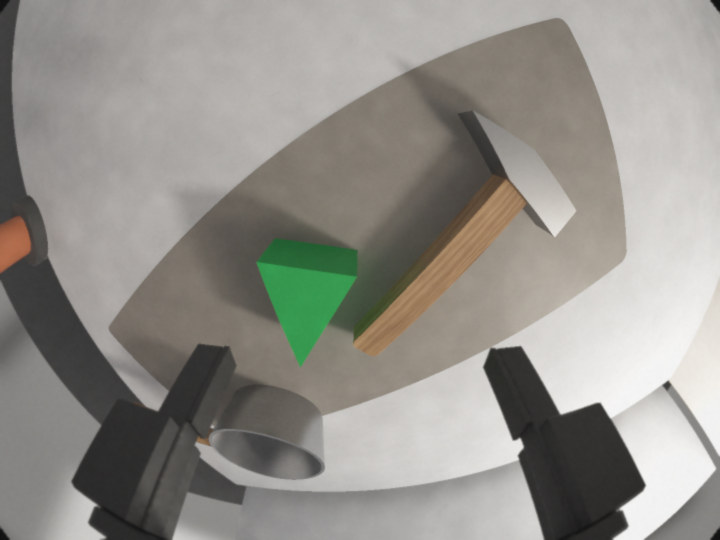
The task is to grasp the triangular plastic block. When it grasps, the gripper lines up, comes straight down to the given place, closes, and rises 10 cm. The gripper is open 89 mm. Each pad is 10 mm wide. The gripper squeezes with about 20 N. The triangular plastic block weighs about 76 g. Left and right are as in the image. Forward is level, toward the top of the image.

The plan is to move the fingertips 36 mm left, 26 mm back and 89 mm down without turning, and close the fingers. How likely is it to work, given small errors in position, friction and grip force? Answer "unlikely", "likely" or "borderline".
likely

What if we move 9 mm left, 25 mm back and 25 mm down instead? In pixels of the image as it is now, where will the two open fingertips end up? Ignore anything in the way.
[248, 355] and [435, 359]

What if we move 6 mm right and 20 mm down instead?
[263, 322] and [481, 322]

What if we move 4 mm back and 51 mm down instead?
[272, 290] and [448, 291]

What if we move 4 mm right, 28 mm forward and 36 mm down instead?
[260, 241] and [478, 243]

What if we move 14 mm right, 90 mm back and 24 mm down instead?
[310, 430] and [451, 426]

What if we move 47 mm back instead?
[263, 425] and [454, 426]

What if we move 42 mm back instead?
[261, 420] and [458, 421]

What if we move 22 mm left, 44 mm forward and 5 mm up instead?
[134, 246] and [453, 243]
